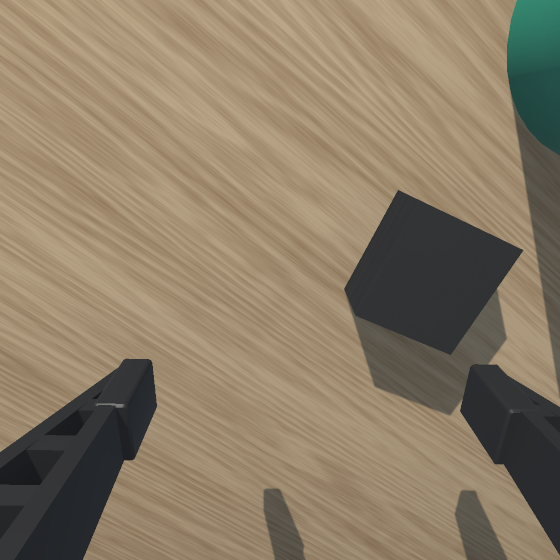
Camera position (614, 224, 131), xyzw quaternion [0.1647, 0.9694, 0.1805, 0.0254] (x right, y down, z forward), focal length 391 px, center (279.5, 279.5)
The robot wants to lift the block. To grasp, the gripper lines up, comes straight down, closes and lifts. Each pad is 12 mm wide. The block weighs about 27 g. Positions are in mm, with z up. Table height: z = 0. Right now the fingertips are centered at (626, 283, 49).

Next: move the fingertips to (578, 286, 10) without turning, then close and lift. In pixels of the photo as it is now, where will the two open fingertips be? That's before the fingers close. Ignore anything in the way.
(325, 279) and (554, 283)

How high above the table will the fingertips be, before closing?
10 mm

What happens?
It's held firmly, and lifts cleanly.
